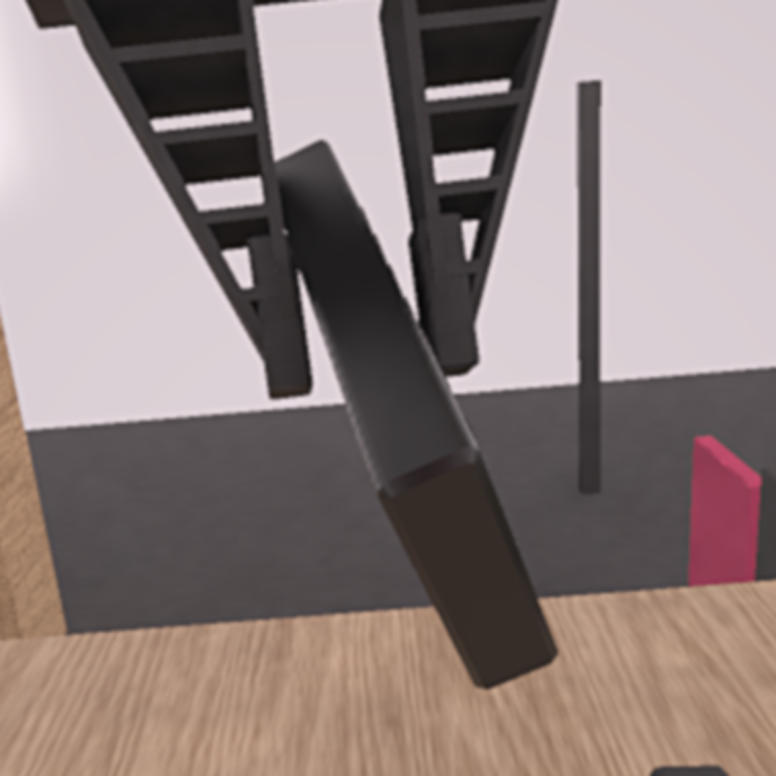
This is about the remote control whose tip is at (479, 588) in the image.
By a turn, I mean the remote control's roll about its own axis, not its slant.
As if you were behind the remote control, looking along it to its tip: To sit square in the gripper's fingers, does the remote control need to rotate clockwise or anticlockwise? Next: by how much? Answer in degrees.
Anticlockwise, 18°

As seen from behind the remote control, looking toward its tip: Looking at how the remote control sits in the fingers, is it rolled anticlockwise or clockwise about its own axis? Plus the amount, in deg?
Clockwise, 18°
